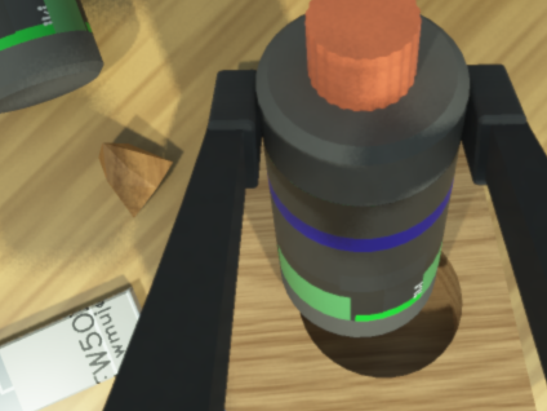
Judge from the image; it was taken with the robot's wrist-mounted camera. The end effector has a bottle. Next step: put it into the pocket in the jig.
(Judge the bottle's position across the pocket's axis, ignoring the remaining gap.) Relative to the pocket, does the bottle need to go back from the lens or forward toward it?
Forward toward the lens, 5.5 mm.
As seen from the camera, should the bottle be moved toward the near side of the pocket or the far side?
near
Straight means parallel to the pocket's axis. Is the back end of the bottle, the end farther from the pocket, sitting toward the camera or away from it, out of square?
Away from it
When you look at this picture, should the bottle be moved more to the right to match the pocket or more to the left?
right
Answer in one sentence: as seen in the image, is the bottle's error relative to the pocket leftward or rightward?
Its error is leftward.
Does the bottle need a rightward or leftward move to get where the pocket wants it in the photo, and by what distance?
Rightward, 5.4 mm
